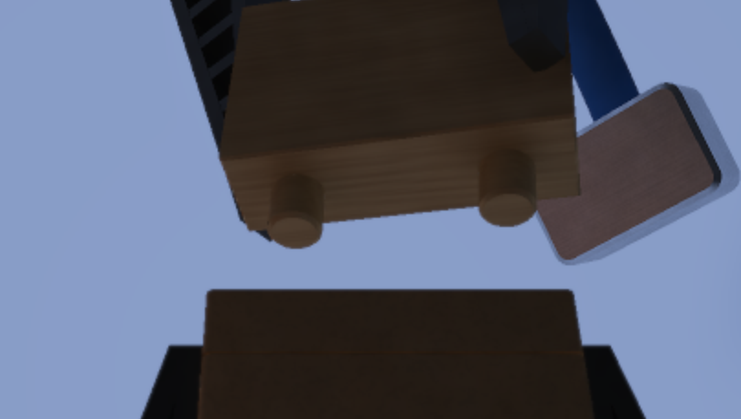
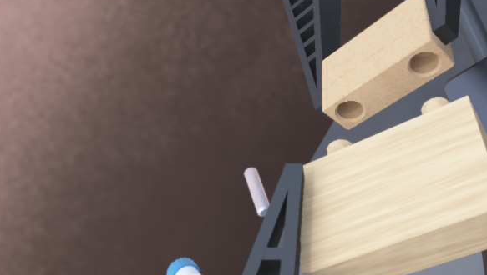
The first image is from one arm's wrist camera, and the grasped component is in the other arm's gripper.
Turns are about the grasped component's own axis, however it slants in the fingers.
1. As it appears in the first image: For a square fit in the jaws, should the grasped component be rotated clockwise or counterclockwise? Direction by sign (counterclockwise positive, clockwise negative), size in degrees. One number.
28
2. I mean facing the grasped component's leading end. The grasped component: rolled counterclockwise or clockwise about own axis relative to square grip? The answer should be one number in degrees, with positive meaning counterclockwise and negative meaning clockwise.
-28
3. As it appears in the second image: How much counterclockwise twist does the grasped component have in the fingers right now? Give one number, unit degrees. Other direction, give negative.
28
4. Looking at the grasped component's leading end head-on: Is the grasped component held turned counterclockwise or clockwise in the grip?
clockwise
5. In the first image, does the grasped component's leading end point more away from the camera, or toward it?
toward
